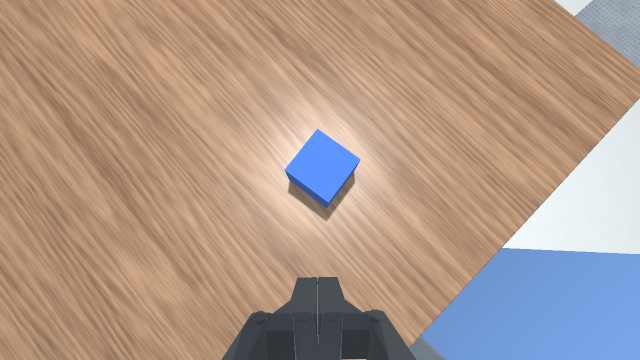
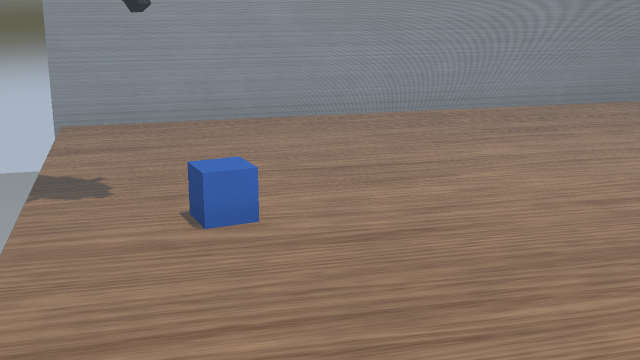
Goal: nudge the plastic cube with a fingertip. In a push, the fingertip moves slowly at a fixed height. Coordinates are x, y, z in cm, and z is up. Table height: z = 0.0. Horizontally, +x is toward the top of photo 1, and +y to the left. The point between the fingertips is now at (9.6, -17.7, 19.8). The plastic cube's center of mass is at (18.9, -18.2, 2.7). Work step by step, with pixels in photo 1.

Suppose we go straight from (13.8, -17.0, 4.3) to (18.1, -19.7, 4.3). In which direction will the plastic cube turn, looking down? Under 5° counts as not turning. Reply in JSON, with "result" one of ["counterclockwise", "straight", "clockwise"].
Center of mass: (322, 170)
Path: (310, 217) to (337, 174)
Looking along the push, its line passes 1.7 cm right of the center of mass.
Pushing on the right turns it counterclockwise.
Answer: {"result": "counterclockwise"}
